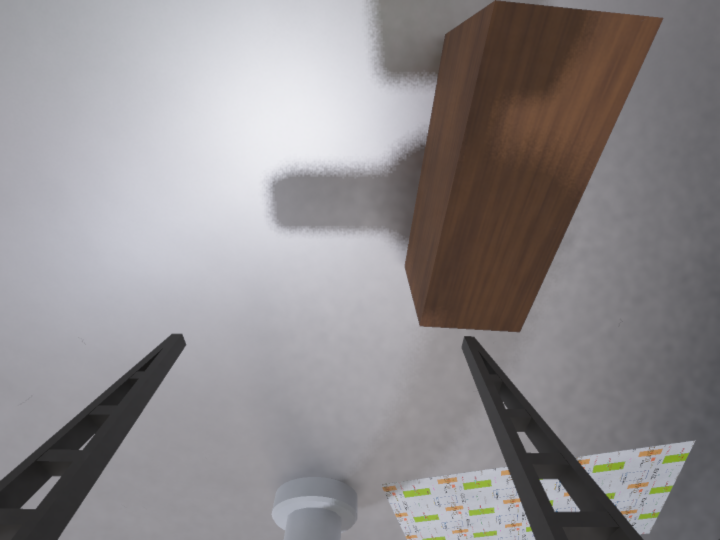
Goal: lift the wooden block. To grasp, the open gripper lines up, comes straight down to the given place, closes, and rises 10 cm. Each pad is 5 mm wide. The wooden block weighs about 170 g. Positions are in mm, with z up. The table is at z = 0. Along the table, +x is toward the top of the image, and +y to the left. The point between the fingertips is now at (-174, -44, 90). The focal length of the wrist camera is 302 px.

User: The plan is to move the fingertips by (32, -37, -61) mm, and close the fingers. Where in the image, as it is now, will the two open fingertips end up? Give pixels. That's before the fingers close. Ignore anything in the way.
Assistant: (319, 183) and (519, 186)

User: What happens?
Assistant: A finger hits the wooden block on the way in.

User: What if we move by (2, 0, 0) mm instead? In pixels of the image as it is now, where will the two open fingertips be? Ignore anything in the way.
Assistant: (181, 333) and (464, 336)

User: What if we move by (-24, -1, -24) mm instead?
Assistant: (232, 340) and (438, 342)

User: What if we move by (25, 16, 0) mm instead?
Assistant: (97, 269) and (419, 272)

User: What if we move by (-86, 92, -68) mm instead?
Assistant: (132, 364) and (266, 366)

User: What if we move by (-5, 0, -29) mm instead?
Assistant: (224, 296) and (439, 298)

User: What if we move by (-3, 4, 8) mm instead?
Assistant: (162, 365) and (455, 368)

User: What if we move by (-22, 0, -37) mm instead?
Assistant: (239, 317) and (430, 319)

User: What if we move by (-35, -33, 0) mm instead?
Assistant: (303, 410) and (535, 412)
